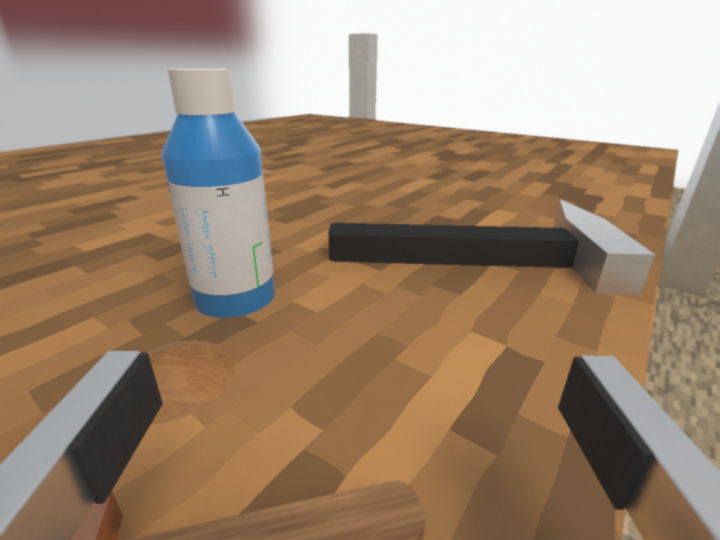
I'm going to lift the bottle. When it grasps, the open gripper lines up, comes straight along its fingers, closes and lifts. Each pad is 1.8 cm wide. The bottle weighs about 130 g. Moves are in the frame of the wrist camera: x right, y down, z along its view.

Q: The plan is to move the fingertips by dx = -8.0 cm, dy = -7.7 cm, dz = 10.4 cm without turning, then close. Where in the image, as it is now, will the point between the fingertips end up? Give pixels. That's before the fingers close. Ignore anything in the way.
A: (207, 178)

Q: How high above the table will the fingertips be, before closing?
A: 7.4 cm

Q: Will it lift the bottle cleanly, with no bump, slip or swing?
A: Yes

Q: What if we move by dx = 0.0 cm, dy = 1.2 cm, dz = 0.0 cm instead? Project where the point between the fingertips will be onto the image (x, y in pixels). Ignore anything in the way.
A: (360, 424)

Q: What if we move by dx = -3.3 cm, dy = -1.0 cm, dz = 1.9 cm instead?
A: (253, 331)

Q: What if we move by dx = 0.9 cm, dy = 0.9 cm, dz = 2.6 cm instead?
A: (388, 385)

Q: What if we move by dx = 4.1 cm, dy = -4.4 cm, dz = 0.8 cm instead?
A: (505, 217)

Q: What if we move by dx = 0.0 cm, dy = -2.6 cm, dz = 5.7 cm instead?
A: (360, 277)

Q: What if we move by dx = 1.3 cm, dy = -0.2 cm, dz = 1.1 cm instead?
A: (404, 361)

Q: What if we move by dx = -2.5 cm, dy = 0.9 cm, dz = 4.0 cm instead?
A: (292, 373)

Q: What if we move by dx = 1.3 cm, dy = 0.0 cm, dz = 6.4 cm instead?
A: (391, 338)
